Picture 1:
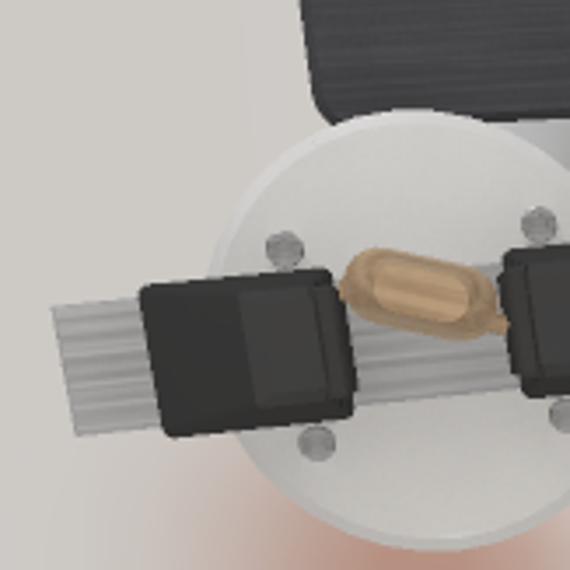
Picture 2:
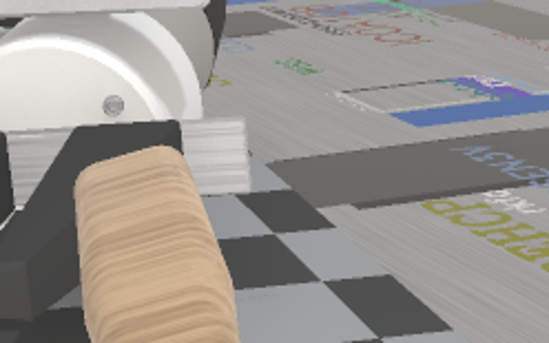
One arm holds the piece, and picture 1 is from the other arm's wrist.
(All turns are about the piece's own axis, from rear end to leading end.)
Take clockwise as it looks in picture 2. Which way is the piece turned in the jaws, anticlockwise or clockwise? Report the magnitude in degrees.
Anticlockwise, 18.0 degrees
